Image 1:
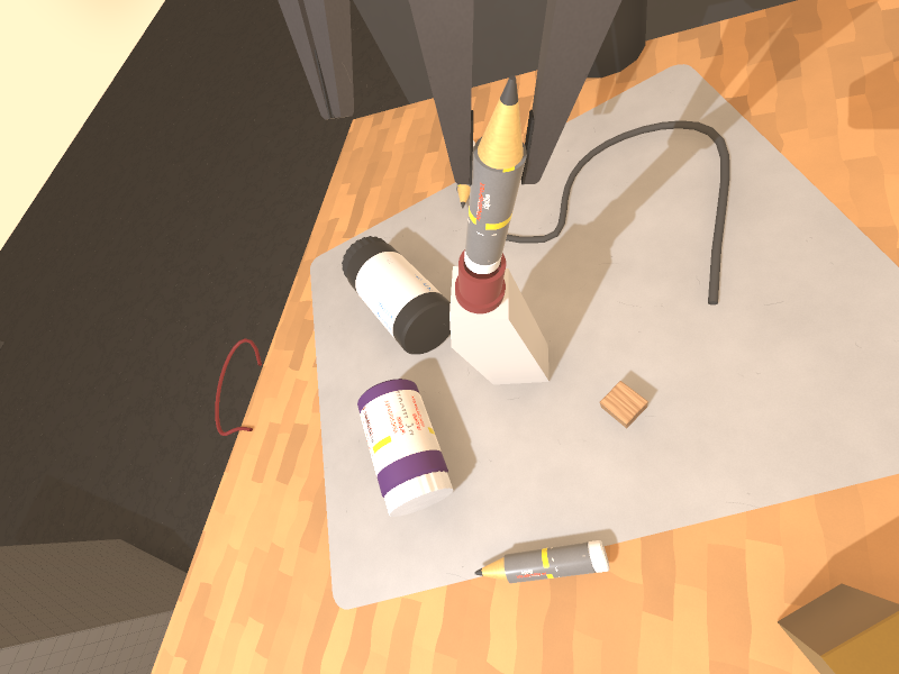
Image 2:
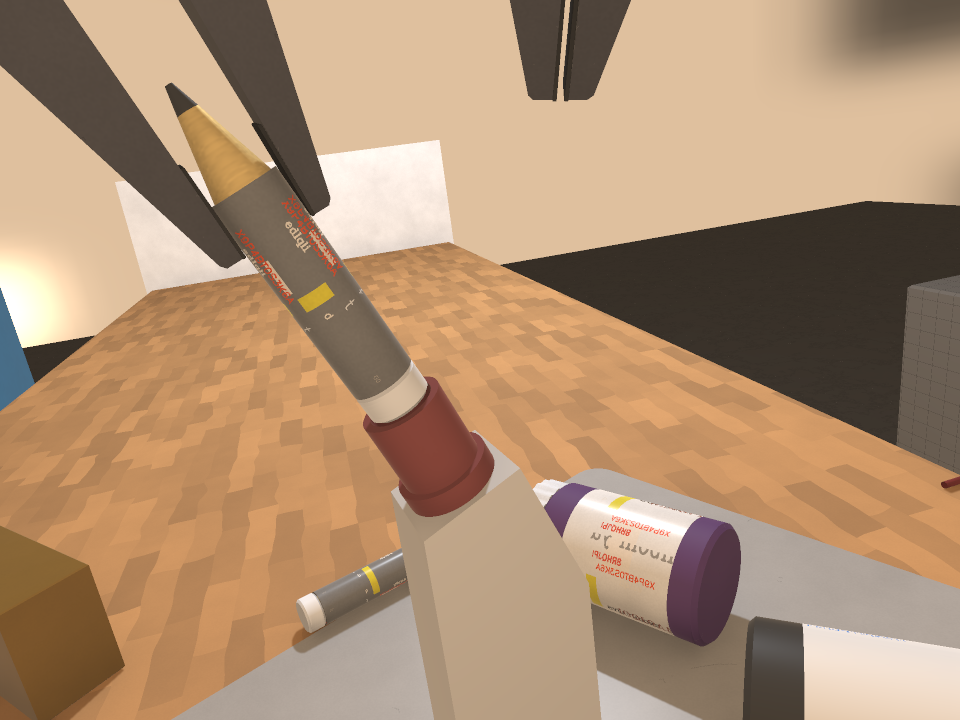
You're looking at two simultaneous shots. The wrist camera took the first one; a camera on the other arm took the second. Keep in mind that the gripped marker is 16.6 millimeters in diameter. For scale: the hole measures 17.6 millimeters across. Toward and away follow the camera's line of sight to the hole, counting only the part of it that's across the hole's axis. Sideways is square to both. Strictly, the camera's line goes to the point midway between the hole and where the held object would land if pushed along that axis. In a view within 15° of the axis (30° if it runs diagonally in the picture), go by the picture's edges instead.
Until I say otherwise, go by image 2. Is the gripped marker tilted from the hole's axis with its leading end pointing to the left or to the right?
Right
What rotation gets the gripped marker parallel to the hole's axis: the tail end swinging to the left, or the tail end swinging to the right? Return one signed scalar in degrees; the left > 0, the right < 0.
-2.4
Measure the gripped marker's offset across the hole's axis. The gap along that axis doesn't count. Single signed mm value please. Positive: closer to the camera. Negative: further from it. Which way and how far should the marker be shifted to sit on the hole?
-1.3
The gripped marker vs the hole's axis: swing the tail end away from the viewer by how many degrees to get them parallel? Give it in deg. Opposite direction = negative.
-1.2
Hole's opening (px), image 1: (482, 262)
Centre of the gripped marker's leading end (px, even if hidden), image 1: (482, 259)
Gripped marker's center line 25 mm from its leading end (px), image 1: (487, 225)
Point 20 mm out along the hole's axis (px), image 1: (484, 235)
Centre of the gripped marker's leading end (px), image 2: (401, 403)
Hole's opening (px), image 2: (400, 403)
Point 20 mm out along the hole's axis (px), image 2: (358, 340)
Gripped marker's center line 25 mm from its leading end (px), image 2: (343, 324)
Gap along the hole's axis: 0.5 mm
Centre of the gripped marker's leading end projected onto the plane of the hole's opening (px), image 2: (402, 404)
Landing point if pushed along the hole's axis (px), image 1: (482, 260)
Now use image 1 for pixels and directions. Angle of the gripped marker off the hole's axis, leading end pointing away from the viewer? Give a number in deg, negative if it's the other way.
1.3
